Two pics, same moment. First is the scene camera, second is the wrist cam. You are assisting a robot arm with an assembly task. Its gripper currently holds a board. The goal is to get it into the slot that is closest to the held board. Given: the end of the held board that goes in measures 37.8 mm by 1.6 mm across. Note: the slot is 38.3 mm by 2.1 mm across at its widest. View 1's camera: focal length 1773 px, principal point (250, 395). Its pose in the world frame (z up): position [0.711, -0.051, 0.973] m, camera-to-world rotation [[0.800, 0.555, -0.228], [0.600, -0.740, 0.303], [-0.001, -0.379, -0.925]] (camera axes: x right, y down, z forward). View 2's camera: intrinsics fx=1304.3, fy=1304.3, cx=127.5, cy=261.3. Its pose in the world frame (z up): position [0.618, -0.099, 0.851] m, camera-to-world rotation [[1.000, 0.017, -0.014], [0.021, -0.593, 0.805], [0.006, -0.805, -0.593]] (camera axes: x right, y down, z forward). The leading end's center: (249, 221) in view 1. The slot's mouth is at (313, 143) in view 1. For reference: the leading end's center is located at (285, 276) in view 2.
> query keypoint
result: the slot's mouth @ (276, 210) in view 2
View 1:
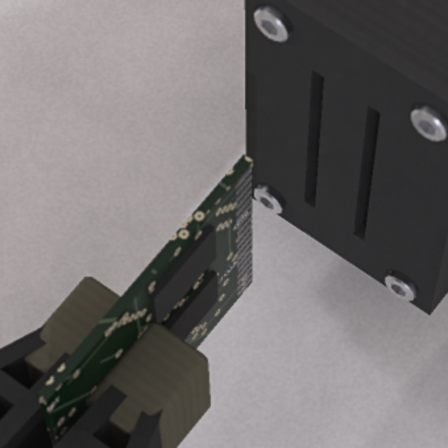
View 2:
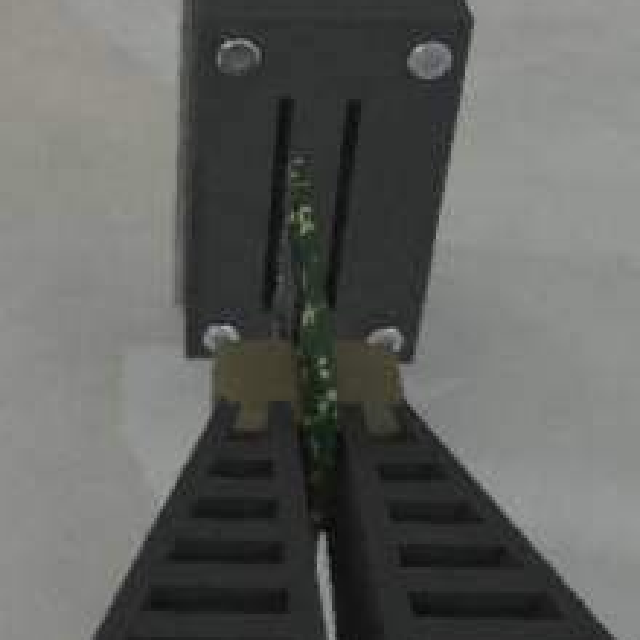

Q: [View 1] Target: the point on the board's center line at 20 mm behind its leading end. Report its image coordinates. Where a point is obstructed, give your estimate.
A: (165, 320)
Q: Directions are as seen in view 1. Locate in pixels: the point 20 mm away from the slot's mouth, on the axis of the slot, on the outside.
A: (232, 239)
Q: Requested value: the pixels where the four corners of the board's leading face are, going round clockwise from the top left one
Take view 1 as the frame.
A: (244, 153), (253, 159), (253, 280), (245, 275)
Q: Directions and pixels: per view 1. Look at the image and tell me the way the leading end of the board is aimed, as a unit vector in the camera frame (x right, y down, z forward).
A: [0.60, -0.74, 0.30]
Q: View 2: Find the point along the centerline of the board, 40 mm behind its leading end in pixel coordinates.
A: (312, 486)
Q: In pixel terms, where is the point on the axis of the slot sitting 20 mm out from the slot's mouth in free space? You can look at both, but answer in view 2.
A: (286, 292)
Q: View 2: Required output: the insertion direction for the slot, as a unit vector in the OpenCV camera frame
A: [0.02, -0.59, 0.80]
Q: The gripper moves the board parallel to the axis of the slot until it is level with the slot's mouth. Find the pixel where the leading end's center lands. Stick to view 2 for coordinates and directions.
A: (277, 211)
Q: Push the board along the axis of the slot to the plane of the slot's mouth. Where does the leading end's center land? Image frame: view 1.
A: (314, 144)
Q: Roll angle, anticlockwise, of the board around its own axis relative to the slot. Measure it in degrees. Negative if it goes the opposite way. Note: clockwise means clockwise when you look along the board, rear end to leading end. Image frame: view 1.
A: 0
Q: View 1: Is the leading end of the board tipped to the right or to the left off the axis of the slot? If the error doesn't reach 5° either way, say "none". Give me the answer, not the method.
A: none
